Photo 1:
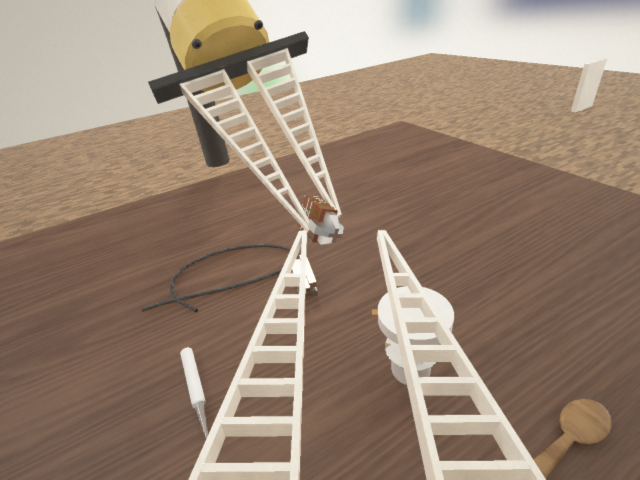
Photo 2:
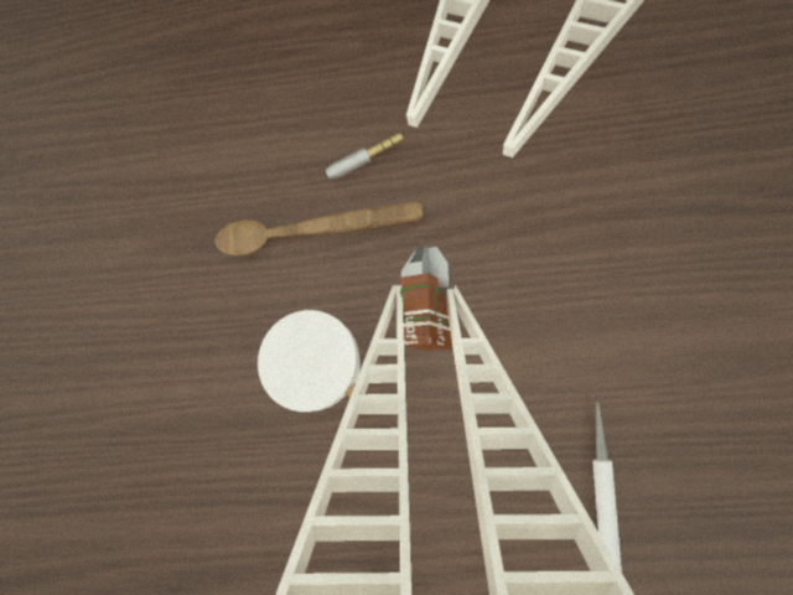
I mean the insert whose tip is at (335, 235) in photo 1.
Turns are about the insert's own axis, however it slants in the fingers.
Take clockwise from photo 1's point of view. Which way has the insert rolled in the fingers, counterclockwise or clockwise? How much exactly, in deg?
Clockwise, 31°
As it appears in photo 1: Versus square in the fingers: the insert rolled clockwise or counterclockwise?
Clockwise
